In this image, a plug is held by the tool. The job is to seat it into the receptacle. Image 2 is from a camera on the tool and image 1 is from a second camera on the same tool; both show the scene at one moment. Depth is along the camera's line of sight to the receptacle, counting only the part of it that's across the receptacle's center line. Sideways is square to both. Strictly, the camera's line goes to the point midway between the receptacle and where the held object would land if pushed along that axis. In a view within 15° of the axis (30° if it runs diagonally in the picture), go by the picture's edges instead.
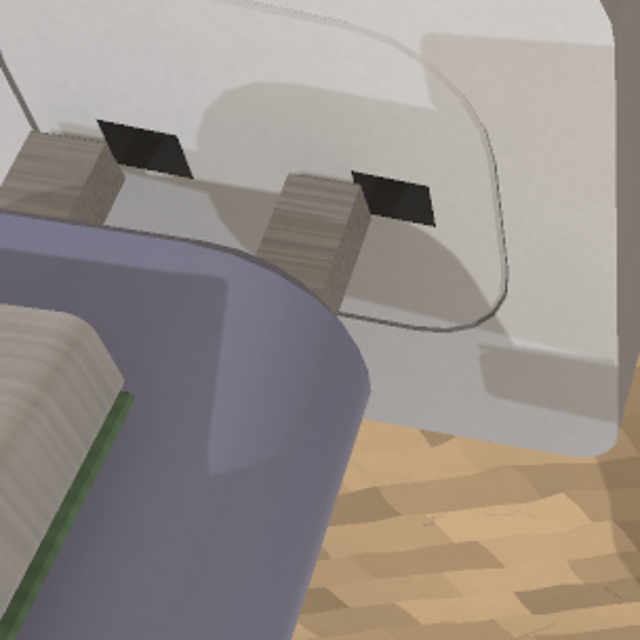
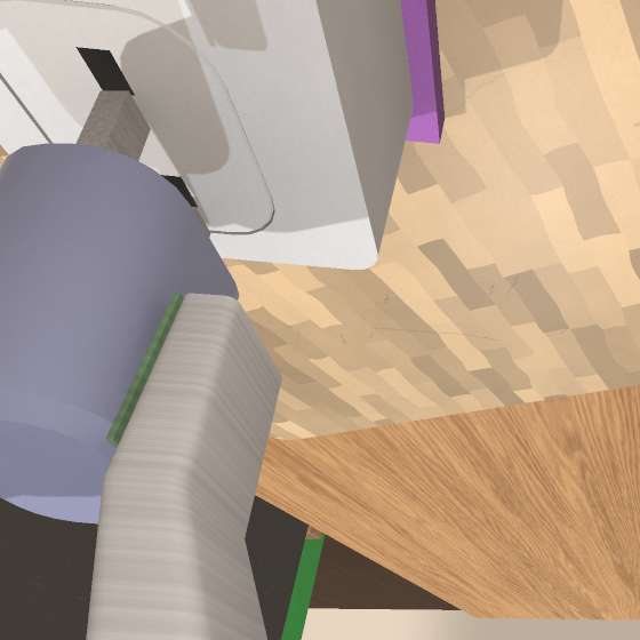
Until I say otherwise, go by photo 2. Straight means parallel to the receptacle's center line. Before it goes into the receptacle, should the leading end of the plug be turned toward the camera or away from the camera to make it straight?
toward

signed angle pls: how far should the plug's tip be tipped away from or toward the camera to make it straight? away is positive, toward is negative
-5°

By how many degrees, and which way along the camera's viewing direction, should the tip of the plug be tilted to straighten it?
5° toward the camera

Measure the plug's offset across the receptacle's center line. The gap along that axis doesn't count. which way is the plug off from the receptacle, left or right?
right

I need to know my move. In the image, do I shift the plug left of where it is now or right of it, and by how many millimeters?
Left of it, 3.9 mm

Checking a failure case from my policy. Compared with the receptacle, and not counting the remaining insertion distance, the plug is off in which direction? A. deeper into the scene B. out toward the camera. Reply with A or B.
A

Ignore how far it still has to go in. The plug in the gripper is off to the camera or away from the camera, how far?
Away from the camera, 3.9 mm.

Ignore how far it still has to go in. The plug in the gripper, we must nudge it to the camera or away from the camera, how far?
To the camera, 3.9 mm.

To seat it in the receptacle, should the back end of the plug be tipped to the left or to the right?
left

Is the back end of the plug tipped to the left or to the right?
right
